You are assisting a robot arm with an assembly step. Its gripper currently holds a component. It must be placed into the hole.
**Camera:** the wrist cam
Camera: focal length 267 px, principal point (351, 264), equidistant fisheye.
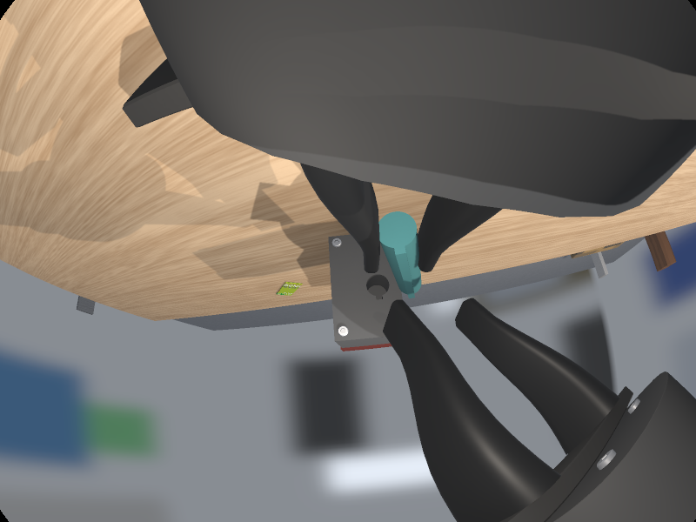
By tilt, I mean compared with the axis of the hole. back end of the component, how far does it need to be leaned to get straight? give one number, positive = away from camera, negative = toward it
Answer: +6.5°

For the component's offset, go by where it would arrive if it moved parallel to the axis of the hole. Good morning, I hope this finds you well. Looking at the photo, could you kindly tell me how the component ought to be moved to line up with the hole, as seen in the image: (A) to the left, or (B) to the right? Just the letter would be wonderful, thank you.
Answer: A

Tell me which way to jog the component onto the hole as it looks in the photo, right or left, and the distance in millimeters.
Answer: Left, 18.0 millimeters

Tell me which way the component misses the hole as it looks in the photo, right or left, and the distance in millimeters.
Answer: Right, 18.0 millimeters

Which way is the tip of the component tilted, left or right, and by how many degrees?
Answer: Right, 10.4 degrees
